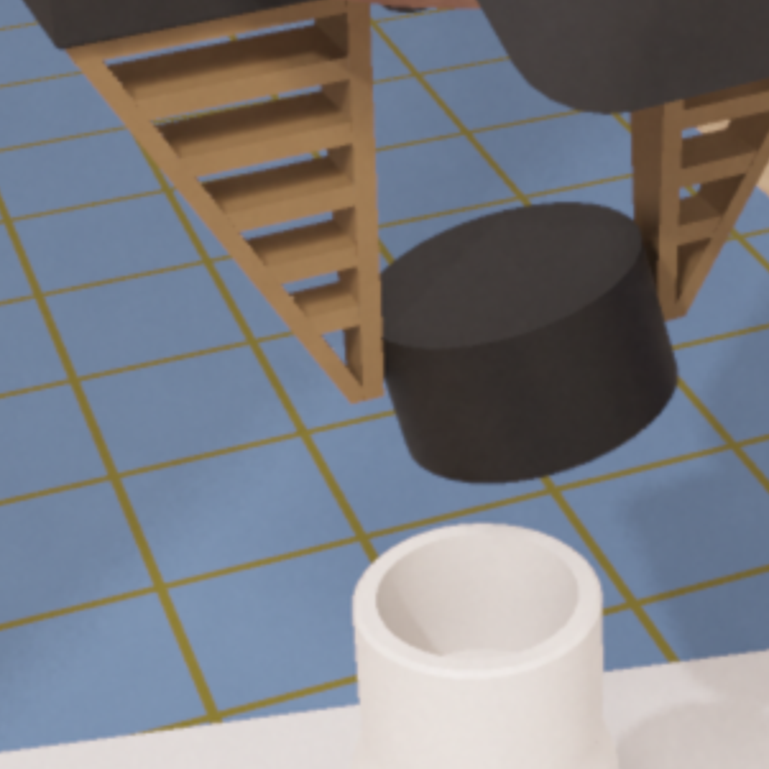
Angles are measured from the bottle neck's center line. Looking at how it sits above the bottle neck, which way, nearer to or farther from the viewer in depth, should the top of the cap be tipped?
Toward the viewer
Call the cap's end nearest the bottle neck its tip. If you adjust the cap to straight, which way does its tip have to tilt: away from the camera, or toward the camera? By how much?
Away from the camera, 3 degrees
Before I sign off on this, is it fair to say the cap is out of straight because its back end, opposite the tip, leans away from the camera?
Yes
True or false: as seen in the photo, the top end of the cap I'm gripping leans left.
True
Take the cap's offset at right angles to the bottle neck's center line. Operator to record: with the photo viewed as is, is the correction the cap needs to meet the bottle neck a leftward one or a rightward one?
Leftward
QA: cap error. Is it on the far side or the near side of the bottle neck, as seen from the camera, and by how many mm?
Far side, 12.4 mm
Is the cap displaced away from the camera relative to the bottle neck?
Yes
